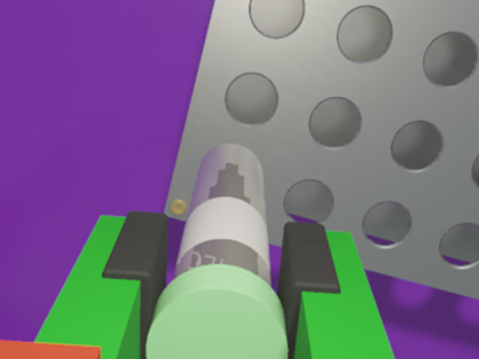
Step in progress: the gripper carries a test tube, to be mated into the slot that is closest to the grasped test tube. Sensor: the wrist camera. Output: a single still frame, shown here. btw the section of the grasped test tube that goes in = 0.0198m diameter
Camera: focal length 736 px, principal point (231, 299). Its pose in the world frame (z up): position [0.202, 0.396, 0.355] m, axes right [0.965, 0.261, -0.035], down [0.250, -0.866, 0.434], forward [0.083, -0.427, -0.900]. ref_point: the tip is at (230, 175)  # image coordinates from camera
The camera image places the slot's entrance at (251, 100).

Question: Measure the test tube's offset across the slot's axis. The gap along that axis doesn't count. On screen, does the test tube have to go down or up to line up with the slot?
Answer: Up
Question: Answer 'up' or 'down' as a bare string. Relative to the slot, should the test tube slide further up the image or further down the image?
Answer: up
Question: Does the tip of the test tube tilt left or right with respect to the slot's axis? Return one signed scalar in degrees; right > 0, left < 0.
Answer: -1
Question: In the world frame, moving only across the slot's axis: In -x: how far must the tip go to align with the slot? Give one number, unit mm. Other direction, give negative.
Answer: -4
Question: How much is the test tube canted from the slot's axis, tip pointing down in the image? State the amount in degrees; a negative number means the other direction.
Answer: 1
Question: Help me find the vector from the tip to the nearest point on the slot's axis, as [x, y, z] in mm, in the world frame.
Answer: [3.6, 7.7, 0.0]
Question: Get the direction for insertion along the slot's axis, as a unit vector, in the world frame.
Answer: [0.00, 0.00, -1.00]
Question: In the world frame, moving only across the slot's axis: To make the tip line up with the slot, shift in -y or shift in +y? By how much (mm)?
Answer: +y, 8 mm
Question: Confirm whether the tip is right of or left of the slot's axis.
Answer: Left
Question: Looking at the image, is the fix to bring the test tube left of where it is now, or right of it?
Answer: The fix is to bring it right.
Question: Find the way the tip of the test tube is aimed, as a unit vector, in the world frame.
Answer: [-0.01, -0.02, -1.00]
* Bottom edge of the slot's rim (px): (251, 125)
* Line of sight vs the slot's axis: 11 degrees
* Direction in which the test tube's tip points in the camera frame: [0.02, -0.42, 0.91]
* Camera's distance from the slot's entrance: 30.9 cm
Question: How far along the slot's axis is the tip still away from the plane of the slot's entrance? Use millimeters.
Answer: Hard to tell from nearly end-on: probably 76 to 108 mm. A look from the side would help.
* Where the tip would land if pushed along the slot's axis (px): (238, 116)
